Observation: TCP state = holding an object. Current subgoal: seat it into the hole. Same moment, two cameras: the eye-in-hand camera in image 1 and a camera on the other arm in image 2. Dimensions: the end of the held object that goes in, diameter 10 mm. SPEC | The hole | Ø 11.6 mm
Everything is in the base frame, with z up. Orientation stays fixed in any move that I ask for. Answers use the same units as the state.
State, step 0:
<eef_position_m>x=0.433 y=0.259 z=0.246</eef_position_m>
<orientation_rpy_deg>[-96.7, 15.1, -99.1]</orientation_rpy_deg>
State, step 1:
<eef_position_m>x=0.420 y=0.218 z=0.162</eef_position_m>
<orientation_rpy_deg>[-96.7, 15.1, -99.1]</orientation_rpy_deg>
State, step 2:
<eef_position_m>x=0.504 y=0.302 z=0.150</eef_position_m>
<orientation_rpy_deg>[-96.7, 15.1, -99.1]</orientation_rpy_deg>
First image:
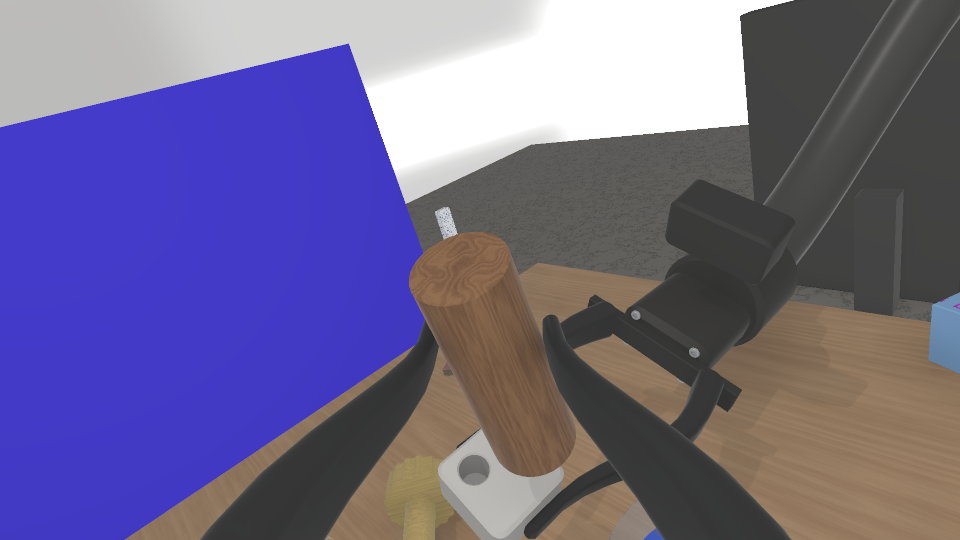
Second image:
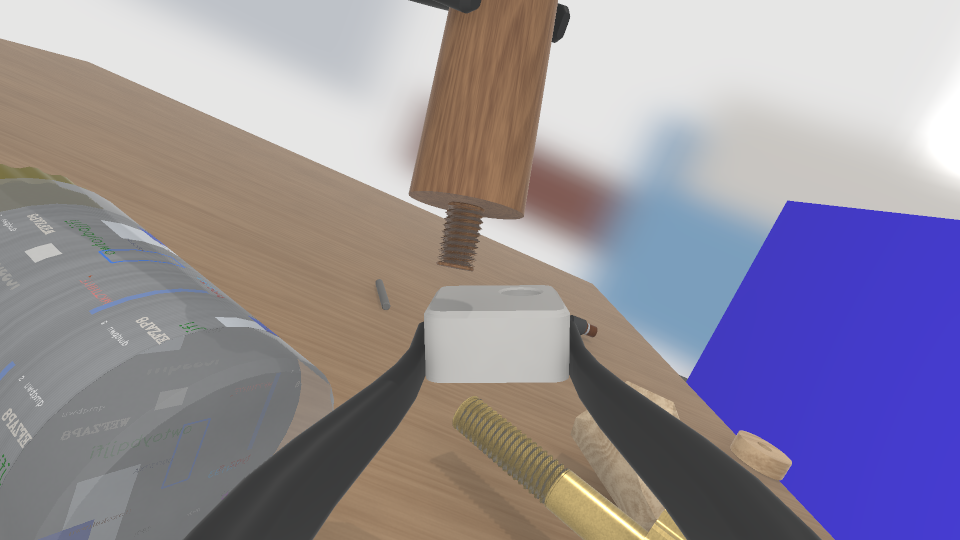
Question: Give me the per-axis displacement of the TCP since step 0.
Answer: x=0.071 y=0.043 z=-0.096
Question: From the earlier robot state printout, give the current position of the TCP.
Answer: x=0.504 y=0.302 z=0.150
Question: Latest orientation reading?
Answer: [-96.7, 15.1, -99.1]
